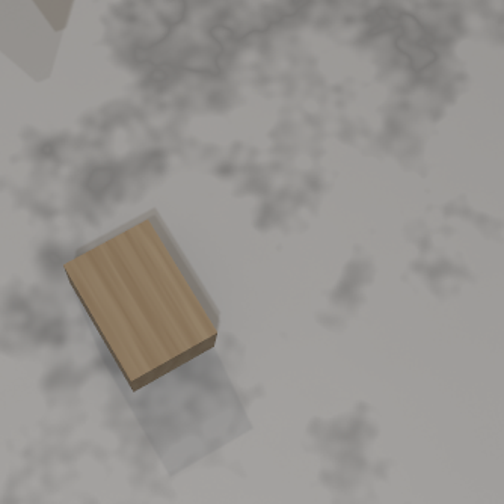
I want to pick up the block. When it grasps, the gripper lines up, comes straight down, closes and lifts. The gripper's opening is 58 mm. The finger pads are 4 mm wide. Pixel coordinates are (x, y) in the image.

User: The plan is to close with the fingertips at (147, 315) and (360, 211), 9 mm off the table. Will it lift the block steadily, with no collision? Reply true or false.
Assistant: false
